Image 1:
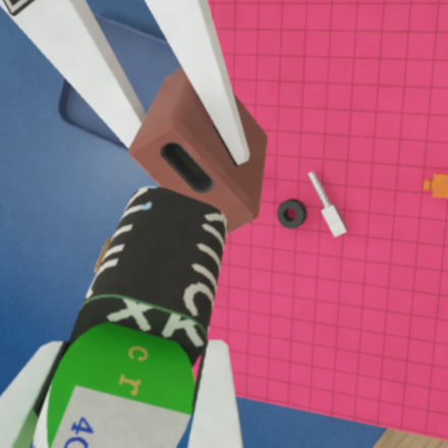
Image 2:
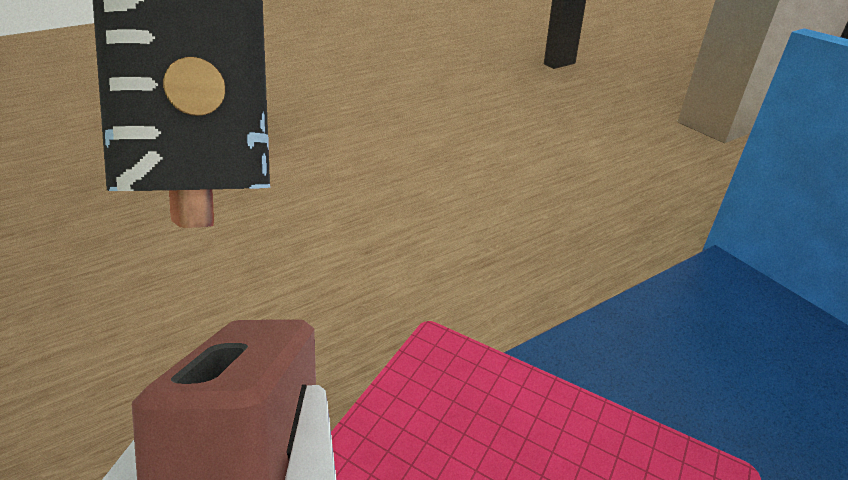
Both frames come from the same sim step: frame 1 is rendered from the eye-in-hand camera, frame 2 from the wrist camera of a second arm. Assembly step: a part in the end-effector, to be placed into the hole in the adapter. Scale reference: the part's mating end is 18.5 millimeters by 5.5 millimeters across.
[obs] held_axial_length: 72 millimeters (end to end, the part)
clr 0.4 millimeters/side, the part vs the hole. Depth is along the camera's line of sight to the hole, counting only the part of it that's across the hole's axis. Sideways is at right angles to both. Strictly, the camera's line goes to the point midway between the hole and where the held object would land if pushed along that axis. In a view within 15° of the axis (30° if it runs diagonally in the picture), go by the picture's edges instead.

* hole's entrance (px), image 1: [187, 168]
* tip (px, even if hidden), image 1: [177, 216]
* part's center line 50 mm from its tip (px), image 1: [128, 373]
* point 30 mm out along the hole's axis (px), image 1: [167, 229]
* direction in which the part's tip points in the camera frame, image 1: [0.00, -0.59, 0.81]
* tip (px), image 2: [191, 223]
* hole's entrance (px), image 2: [212, 361]
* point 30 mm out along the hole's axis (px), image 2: [203, 199]
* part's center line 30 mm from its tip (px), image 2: [181, 51]
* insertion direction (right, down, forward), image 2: [0.01, 0.99, 0.11]
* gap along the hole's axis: 25.7 mm
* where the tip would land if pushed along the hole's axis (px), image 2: [199, 361]
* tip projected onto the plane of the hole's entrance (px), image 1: [193, 164]
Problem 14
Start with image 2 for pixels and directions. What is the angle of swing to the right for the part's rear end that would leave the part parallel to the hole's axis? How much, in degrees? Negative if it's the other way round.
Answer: 0
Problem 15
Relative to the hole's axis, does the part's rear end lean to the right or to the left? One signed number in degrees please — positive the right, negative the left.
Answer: 0
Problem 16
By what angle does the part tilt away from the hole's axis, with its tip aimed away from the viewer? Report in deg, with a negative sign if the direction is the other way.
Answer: 0
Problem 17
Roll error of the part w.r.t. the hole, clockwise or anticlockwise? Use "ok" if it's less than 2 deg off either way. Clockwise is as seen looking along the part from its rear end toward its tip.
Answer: anticlockwise
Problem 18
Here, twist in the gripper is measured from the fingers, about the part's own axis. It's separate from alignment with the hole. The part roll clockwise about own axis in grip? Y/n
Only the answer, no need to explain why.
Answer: yes
